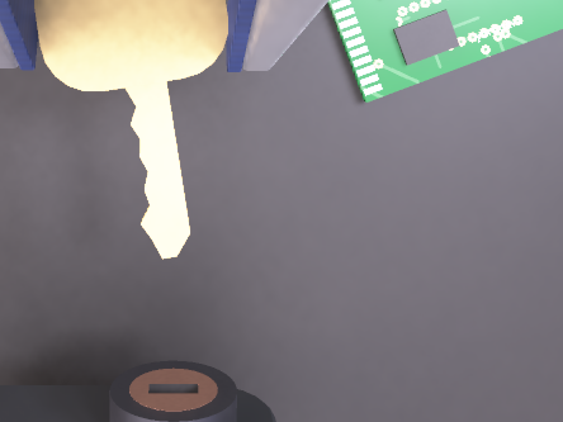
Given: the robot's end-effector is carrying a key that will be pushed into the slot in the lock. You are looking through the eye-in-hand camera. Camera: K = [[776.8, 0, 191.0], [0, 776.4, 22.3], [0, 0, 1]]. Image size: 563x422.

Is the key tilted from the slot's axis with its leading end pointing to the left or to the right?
right
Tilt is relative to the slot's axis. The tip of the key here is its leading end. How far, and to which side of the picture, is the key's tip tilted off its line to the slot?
10° to the right
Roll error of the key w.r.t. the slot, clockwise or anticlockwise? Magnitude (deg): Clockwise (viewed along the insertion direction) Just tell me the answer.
0°
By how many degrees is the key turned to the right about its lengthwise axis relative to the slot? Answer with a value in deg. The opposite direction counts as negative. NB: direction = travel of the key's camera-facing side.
0
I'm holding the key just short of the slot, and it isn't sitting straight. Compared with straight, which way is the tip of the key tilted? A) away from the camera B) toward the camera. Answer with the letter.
B
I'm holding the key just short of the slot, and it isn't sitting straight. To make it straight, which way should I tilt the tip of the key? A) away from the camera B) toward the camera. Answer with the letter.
A
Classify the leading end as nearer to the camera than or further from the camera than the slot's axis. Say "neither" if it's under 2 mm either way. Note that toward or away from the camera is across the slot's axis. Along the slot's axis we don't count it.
neither
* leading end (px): (169, 255)
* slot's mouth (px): (173, 388)
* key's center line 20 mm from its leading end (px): (148, 119)
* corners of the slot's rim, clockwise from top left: (149, 384), (198, 384), (198, 393), (148, 393)
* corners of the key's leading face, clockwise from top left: (162, 254), (176, 252), (176, 256), (162, 258)
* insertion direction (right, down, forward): [-0.01, 1.00, 0.01]
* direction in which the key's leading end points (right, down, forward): [0.16, 0.99, -0.05]
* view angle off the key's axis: 77°
